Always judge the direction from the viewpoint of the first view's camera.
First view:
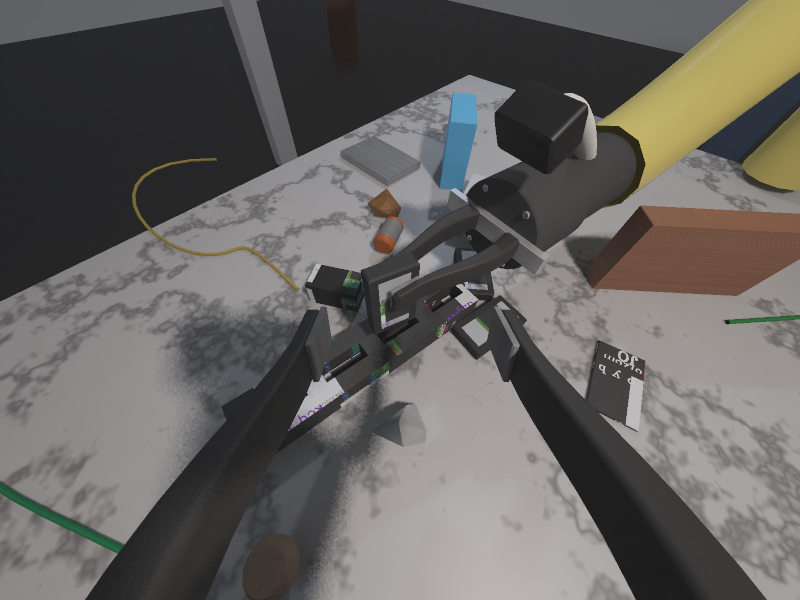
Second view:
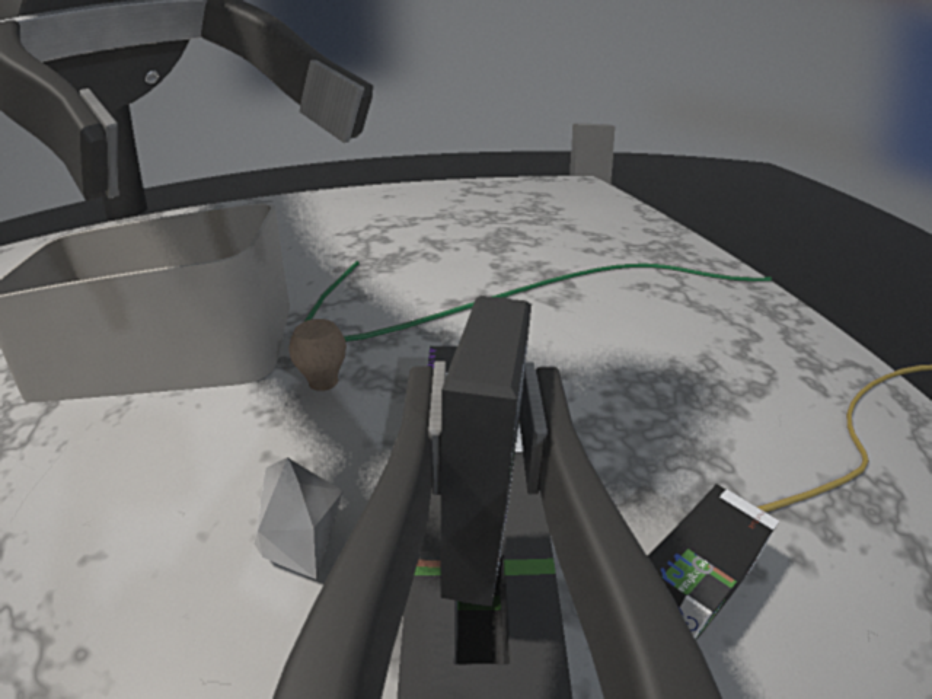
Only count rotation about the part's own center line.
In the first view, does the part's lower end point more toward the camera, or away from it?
Away
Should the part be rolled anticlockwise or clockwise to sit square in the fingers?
Anticlockwise
